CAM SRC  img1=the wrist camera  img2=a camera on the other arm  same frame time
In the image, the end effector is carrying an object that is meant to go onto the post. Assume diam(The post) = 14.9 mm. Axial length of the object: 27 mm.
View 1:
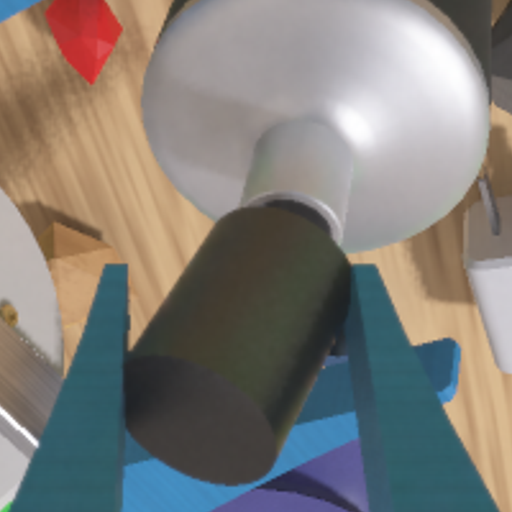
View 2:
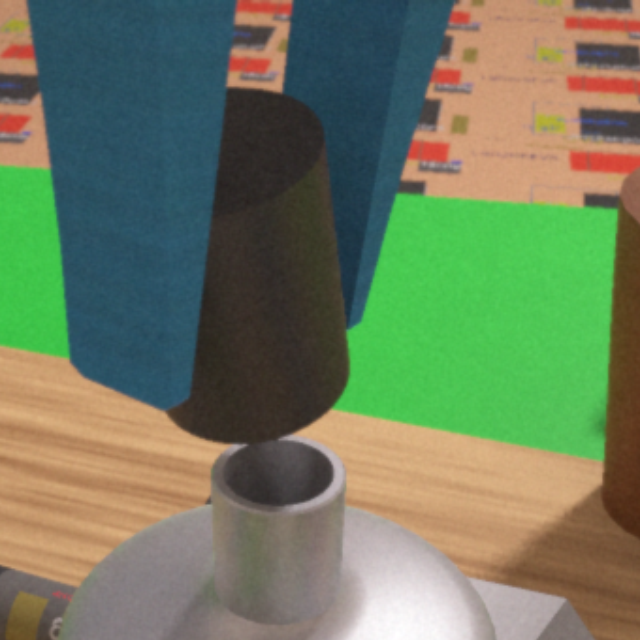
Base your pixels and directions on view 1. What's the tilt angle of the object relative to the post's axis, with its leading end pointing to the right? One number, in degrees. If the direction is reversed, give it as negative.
13

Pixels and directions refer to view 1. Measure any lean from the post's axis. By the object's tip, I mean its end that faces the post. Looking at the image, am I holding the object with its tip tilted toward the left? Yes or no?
No

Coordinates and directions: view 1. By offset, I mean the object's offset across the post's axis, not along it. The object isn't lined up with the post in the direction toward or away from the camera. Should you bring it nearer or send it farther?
Farther

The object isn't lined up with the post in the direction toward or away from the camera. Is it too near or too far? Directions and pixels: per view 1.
Too near

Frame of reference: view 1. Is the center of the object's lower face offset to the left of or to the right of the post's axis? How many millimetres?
0.0 mm
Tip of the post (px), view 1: (287, 233)
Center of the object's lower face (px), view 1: (280, 268)
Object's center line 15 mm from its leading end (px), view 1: (234, 347)
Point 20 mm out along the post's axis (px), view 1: (265, 339)
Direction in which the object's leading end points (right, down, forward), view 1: [0.42, -0.59, 0.68]
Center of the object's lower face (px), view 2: (253, 376)
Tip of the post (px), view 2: (278, 471)
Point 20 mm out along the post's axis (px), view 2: (280, 309)
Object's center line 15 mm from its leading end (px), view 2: (231, 261)
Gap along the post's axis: 10.8 mm
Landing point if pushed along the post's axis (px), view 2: (253, 459)
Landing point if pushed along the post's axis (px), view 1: (291, 214)

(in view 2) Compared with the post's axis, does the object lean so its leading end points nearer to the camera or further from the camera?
Further

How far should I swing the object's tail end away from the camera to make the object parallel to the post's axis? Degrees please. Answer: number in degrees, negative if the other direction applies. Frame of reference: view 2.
10

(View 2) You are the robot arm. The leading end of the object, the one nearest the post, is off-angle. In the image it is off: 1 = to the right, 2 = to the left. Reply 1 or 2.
1

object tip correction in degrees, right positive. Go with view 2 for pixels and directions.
-8
